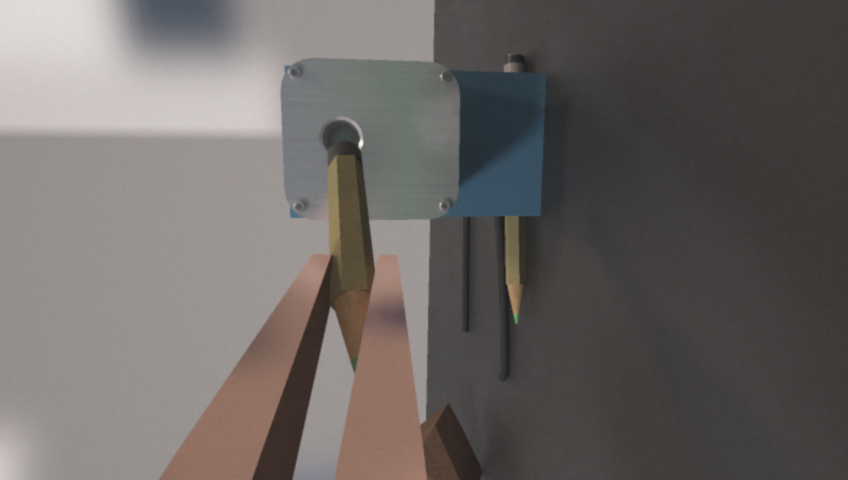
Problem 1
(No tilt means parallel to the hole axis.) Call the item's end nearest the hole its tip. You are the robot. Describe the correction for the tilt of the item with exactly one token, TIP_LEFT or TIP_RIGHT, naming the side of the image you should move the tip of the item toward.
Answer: TIP_RIGHT
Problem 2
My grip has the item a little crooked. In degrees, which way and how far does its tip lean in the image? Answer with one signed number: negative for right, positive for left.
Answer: 3°
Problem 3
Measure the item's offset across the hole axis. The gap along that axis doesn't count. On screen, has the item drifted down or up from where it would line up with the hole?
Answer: Down
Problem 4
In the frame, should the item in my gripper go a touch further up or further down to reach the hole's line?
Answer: up
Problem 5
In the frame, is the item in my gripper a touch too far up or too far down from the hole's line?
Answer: down
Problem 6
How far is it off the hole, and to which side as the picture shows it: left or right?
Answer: 2.0 mm to the right
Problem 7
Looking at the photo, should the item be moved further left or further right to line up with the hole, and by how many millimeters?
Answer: Further left, 2.0 mm
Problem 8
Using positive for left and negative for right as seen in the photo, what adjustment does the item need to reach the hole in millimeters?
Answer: +2.0 mm
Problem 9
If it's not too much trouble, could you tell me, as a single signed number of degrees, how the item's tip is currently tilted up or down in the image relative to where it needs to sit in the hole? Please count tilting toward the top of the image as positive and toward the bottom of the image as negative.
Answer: +30°
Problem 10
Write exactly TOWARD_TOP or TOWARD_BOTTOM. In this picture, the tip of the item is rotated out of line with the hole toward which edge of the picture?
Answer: TOWARD_TOP
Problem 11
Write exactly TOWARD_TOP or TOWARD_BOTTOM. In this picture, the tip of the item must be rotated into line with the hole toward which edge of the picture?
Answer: TOWARD_BOTTOM
